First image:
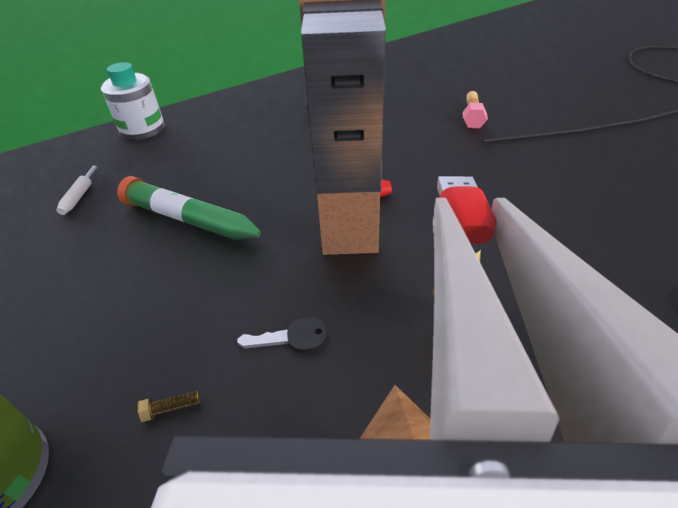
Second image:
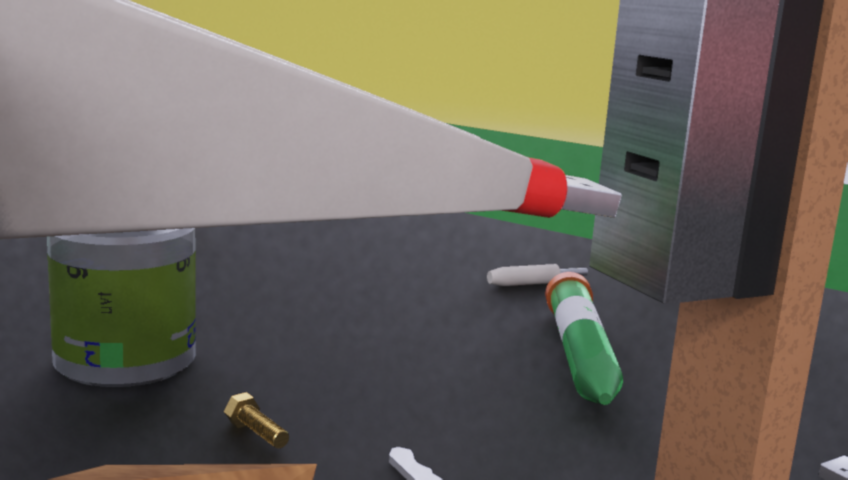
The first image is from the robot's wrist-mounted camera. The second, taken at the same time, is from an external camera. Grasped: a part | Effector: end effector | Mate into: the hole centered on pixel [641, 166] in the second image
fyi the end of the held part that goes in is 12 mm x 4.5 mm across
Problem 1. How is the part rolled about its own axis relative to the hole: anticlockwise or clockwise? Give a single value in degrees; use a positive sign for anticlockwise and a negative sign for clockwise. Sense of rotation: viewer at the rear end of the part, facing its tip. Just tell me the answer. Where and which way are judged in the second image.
-1
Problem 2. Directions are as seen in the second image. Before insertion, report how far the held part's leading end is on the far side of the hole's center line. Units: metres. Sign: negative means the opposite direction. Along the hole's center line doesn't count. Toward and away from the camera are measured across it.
-0.0357
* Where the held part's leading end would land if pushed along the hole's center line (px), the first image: [437, 127]
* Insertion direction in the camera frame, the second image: [0.90, -0.06, 0.42]
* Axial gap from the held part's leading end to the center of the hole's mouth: 0.0382 m
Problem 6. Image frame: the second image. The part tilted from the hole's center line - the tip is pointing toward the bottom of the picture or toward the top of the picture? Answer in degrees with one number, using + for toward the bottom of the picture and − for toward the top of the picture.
10
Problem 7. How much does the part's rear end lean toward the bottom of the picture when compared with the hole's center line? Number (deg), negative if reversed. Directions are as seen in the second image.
-10
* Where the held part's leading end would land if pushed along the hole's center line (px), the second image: [756, 190]
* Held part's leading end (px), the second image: [600, 198]
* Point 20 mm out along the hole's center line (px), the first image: [350, 162]
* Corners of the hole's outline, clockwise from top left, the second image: [626, 150], [660, 160], [657, 182], [623, 171]
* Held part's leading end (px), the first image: [454, 182]
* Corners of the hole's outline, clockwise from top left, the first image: [333, 130], [364, 129], [364, 140], [334, 141]
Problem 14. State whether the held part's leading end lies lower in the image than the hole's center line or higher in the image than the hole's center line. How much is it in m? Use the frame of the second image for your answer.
Lower, 0.0062 m
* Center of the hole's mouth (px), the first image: [349, 135]
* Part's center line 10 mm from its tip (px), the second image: [555, 190]
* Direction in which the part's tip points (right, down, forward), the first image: [0.03, -0.57, 0.82]
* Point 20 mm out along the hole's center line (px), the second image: [570, 168]
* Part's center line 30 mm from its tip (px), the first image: [472, 226]
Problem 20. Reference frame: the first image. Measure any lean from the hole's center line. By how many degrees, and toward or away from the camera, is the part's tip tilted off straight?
10 degrees, away from the camera.
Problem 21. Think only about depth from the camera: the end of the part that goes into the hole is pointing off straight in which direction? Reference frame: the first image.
Away from the camera
